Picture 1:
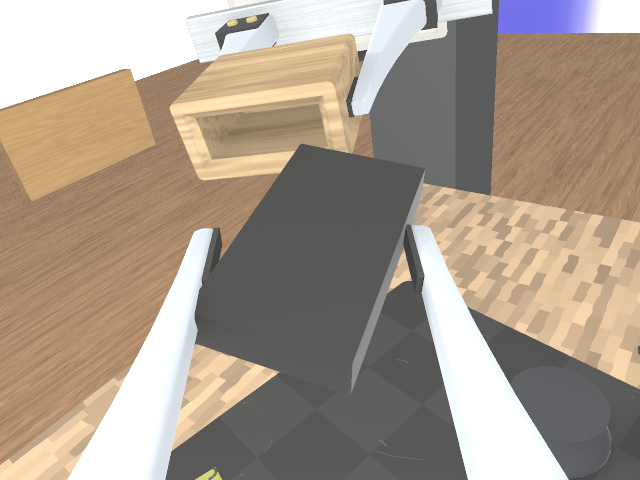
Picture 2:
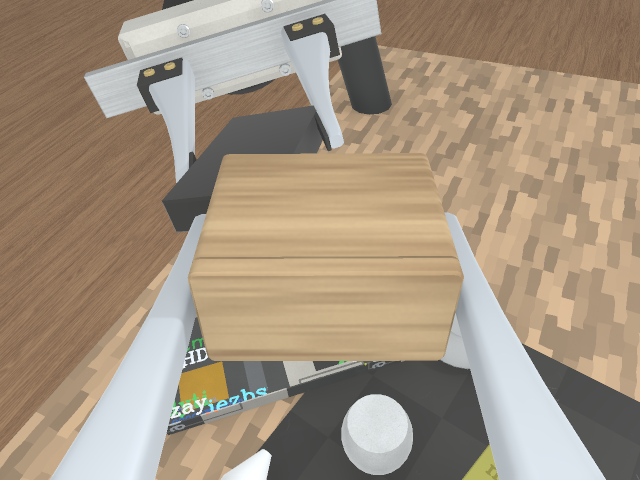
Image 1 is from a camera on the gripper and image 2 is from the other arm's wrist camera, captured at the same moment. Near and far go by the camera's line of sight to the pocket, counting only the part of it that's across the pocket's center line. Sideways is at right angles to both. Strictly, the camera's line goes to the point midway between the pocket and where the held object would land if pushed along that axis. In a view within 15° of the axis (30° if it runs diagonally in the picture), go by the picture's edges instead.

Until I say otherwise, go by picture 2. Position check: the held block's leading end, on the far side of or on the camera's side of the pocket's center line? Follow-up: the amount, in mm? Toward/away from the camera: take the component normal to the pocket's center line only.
12.5 mm to the far side
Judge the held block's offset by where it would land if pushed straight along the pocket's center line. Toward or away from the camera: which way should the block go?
Toward the camera
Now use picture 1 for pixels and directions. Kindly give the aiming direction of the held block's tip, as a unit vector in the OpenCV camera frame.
[0.35, -0.67, 0.65]
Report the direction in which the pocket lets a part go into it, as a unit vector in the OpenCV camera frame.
[0.18, -0.62, 0.76]
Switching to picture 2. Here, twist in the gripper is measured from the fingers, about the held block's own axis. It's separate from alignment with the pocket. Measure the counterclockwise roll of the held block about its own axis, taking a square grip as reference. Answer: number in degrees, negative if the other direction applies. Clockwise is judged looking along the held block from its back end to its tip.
+1
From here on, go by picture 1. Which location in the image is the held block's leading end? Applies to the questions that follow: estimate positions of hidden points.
(361, 170)
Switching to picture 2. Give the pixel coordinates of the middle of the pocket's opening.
(325, 196)
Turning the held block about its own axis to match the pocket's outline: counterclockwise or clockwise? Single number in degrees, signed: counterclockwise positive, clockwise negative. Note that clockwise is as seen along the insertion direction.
+13
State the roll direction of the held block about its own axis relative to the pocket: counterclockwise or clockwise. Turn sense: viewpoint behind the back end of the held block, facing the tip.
clockwise
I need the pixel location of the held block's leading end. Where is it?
(221, 213)
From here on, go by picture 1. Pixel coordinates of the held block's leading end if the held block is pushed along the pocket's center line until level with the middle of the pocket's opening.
(364, 158)
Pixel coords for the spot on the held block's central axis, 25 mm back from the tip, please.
(321, 246)
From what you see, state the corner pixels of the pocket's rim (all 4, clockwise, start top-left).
(192, 121), (316, 105), (326, 151), (209, 163)
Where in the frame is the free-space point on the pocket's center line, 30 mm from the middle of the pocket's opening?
(215, 210)
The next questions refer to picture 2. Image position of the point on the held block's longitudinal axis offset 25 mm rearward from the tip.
(254, 162)
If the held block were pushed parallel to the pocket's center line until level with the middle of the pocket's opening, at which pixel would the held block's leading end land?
(217, 229)
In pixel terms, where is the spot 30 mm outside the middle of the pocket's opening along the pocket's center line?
(324, 127)
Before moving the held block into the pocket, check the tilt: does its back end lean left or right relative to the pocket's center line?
right
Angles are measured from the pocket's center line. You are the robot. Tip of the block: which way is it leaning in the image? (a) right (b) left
b
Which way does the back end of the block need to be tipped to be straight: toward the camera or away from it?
The back end needs to be tipped toward the camera.
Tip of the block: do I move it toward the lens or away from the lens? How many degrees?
Away from the lens, 2°
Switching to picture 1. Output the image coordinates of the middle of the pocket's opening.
(259, 136)
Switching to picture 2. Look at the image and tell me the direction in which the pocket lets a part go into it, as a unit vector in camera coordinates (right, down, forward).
[-0.01, 0.65, -0.76]
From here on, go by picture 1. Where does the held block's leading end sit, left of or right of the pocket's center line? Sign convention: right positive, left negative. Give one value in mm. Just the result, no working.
+24.3
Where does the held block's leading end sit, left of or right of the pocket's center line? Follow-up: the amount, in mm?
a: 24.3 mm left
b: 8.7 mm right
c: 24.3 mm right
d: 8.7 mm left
c
